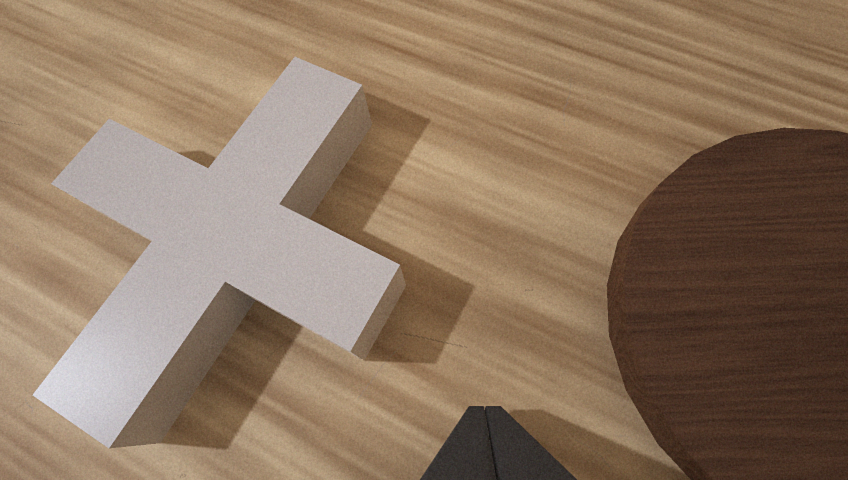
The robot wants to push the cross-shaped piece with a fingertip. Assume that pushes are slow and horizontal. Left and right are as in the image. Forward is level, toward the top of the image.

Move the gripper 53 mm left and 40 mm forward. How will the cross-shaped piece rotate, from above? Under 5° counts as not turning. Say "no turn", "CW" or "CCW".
no turn

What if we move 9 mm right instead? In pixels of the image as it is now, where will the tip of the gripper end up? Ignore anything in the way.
(521, 433)

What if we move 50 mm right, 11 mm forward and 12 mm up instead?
(700, 382)
